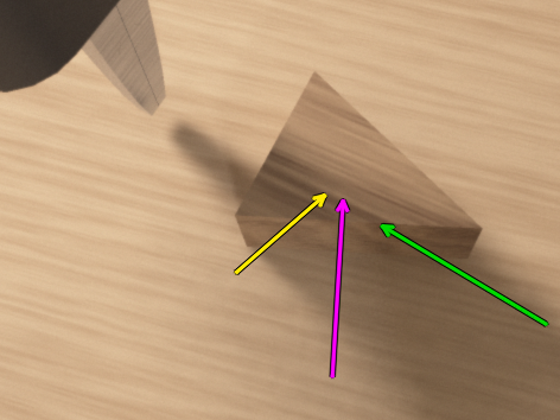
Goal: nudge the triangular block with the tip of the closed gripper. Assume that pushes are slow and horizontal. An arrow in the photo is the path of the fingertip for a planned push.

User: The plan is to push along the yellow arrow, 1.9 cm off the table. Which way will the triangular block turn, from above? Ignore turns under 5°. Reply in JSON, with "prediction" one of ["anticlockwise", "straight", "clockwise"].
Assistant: {"prediction": "clockwise"}
